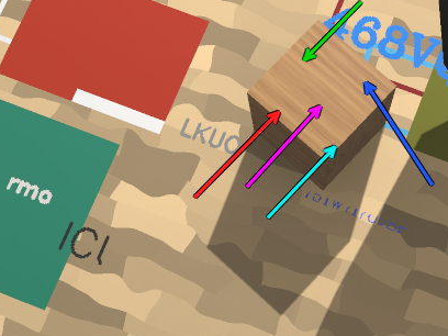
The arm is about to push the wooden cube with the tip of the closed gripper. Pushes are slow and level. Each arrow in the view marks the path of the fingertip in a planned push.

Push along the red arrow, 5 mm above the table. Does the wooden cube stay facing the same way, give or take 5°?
No.
